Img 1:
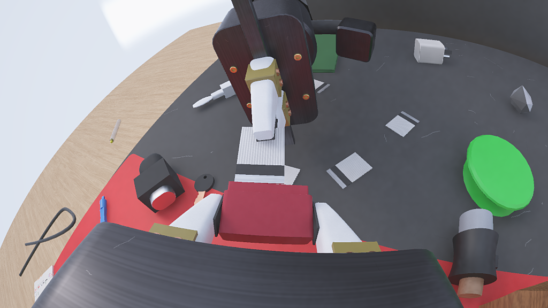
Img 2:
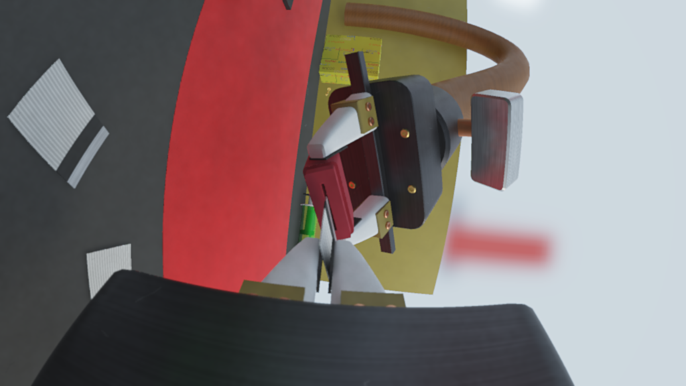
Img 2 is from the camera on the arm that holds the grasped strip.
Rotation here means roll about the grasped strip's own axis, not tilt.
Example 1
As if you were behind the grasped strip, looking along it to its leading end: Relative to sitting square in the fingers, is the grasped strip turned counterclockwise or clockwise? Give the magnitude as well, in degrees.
counterclockwise, 15°
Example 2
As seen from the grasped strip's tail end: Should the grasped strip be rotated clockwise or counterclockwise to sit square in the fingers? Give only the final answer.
clockwise
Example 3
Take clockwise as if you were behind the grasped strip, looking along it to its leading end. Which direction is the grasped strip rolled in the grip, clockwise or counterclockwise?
counterclockwise
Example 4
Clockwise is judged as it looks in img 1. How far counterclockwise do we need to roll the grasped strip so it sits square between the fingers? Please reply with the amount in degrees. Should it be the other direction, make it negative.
15
